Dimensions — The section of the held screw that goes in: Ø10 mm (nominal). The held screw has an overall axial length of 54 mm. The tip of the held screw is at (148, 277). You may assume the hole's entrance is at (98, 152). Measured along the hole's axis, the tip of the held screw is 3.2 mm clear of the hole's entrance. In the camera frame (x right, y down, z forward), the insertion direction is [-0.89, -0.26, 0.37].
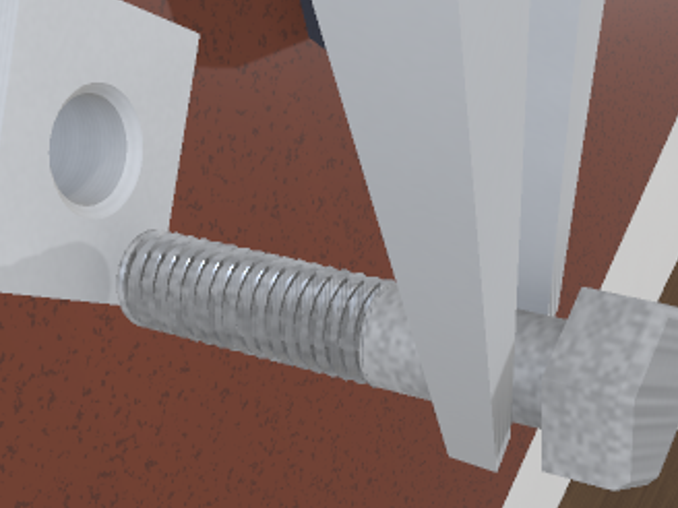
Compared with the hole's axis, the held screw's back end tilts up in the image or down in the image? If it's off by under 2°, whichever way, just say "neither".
neither
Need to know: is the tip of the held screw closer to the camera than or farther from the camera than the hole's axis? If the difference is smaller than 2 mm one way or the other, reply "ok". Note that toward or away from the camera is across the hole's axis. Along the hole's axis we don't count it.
farther
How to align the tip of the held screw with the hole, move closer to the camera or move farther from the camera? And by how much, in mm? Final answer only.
closer, 6 mm
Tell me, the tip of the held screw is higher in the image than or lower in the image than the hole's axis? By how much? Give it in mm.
lower, 11 mm
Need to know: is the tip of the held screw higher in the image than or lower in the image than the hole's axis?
lower
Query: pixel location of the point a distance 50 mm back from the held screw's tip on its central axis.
(614, 389)
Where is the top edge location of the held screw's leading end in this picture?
(156, 229)
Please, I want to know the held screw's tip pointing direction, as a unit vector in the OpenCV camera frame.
[-0.89, -0.26, 0.37]
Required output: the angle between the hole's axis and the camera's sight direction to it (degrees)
48°
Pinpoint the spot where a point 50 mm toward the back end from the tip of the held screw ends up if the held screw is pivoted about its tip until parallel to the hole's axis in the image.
(614, 389)
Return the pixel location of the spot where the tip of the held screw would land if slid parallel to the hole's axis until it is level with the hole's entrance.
(122, 271)
